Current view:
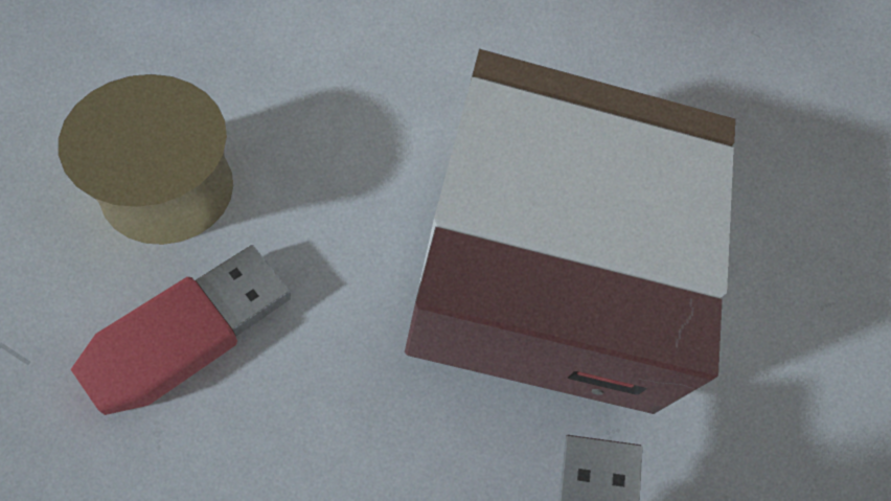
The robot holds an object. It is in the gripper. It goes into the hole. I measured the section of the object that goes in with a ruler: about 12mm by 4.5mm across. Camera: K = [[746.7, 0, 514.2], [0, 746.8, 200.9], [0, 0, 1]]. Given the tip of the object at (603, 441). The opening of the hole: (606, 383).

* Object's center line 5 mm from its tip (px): (600, 474)
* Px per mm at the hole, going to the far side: 1.8
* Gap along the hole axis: 10 mm
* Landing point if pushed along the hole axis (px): (610, 378)
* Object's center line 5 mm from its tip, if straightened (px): (599, 474)

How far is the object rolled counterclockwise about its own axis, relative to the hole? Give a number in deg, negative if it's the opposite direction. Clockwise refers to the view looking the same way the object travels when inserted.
+12

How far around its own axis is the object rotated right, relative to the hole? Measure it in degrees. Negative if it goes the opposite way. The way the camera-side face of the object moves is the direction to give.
-12

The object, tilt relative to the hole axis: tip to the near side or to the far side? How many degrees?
Near side, 2°

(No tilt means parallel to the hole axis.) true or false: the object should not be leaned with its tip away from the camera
false

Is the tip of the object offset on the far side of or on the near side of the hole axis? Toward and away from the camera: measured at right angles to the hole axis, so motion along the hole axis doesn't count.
Near side

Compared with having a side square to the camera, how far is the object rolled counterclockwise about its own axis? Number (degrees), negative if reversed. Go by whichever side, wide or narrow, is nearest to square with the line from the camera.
-4

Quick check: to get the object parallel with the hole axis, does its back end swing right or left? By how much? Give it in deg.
Left, 2°

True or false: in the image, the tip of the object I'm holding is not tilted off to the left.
False
